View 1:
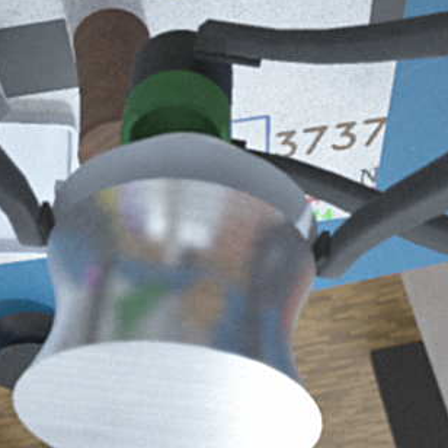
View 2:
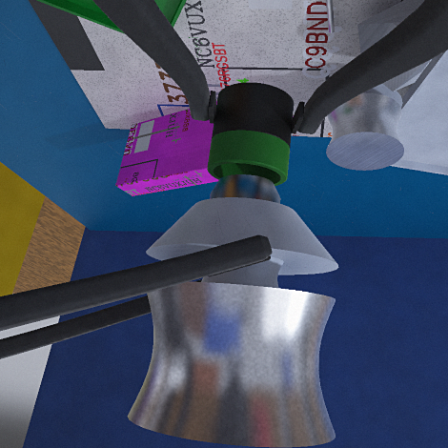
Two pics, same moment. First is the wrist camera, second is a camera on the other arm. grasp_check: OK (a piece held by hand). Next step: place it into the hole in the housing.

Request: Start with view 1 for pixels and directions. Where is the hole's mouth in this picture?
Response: (174, 144)
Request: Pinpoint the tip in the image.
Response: (189, 157)
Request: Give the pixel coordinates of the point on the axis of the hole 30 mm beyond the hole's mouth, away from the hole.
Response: (164, 237)
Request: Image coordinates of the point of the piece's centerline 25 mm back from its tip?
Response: (181, 239)
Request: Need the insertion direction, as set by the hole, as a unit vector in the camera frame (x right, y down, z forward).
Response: [0.11, -0.80, 0.59]
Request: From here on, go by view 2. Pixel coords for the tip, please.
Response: (246, 183)
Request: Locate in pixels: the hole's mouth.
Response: (246, 175)
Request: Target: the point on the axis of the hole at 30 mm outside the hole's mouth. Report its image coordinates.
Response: (235, 266)
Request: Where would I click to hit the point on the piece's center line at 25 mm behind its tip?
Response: (241, 262)
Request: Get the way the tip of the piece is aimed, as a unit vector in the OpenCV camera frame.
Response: [0.08, -0.94, 0.33]
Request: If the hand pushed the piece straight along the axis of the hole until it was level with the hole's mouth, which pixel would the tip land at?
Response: (247, 171)
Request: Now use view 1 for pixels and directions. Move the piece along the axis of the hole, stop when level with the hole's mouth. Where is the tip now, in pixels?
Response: (190, 146)
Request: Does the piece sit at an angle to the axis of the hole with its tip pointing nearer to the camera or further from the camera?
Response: Nearer
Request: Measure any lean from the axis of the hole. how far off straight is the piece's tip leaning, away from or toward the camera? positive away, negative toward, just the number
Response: -3°
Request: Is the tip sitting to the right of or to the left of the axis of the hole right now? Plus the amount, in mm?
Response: 3.8 mm right
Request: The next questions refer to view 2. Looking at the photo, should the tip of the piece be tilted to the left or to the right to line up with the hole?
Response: To the right.
